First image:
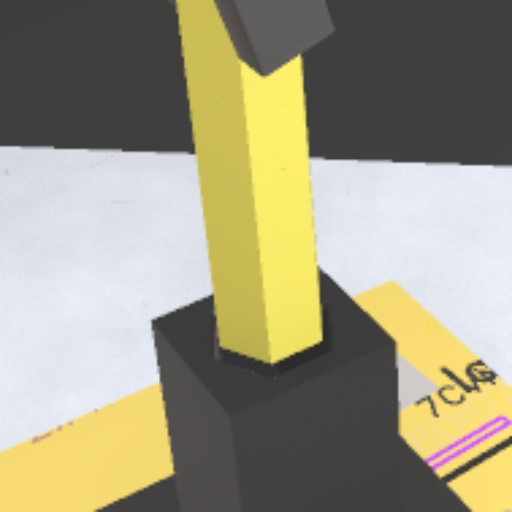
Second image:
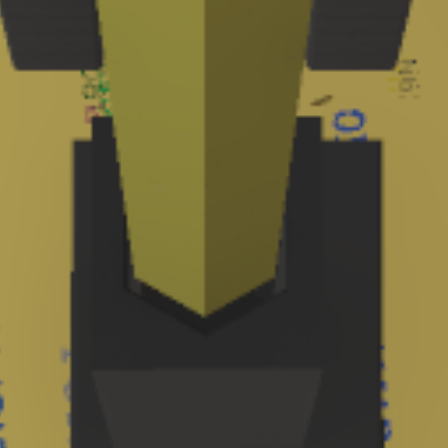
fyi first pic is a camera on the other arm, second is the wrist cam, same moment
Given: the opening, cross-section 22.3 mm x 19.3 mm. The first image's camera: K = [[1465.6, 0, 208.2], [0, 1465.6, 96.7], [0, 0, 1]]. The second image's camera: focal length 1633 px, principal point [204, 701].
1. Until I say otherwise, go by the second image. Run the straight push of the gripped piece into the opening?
Yes. It's lined up and straight, so slide it straight in.
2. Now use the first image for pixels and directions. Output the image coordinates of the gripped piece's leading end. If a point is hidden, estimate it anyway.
[270, 324]
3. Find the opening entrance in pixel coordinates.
[271, 330]
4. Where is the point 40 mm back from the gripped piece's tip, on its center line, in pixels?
[250, 124]
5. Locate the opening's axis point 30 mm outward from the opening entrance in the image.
[256, 185]
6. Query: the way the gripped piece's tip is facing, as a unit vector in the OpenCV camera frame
[0.10, 0.85, 0.52]
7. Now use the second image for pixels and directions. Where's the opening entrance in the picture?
[207, 242]
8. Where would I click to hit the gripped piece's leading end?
[204, 237]
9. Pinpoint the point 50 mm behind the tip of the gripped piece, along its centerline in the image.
[204, 53]
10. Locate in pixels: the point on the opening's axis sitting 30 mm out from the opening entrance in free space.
[206, 146]
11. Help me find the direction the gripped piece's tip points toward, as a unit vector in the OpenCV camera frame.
[0.00, 0.05, 1.00]
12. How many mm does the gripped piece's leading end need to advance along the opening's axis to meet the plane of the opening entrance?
2 mm
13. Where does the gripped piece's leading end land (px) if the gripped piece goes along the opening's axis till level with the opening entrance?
[204, 241]
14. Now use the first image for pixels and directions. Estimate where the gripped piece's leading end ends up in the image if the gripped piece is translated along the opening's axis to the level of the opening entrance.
[271, 331]
